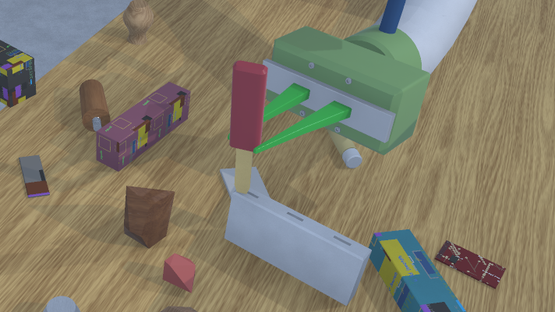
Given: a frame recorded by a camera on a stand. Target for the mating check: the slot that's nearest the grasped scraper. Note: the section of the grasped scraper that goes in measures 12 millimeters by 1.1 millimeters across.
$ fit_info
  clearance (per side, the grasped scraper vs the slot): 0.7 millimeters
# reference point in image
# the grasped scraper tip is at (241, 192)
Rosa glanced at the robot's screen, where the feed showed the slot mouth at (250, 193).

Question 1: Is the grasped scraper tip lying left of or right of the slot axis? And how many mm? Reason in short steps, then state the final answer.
Tip at (241, 192), slot at (250, 193)
Gap along the axis ≈ 0.4 mm
Pushed straight in, it lands at (241, 193)
Its miss has a component of 9.2 px left
Scale that way ≈ 1.31 px/mm
Offset = 9.2 / 1.31 = 7.0 mm
Answer: Left, 7.0 mm
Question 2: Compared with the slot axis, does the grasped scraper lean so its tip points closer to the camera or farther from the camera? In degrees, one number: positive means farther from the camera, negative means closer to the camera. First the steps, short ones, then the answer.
If it were straight, the grasped scraper would be seen about 50° from end-on
It's seen about 41° from end-on
Its top leans 50 - 41 = 9° closer to the camera, so its tip points farther from the camera
Answer: +9
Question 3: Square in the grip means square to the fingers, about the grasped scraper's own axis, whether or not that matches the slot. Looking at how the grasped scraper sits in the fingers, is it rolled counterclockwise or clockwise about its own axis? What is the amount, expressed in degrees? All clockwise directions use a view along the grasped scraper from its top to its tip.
Counterclockwise, 24°
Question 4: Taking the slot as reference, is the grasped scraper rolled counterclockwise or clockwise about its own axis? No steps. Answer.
Counterclockwise
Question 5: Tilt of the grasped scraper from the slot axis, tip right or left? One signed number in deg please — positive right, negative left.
+4
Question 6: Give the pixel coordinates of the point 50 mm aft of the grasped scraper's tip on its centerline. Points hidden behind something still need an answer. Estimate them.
(244, 146)
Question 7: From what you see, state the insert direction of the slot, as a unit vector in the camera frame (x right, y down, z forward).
[-0.07, 0.75, 0.66]
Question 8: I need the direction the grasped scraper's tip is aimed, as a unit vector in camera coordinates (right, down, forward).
[0.05, 0.64, 0.77]
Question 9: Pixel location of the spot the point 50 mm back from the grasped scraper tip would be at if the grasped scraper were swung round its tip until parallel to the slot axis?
(251, 140)
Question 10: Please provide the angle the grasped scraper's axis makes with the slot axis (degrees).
11°
